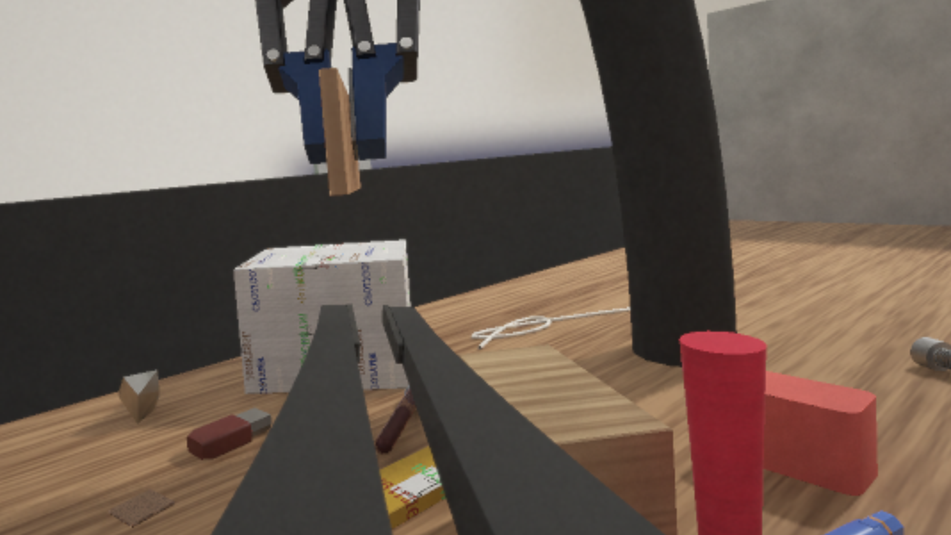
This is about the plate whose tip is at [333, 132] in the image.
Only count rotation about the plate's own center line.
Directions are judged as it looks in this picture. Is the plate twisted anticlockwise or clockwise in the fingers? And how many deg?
Anticlockwise, 1 deg
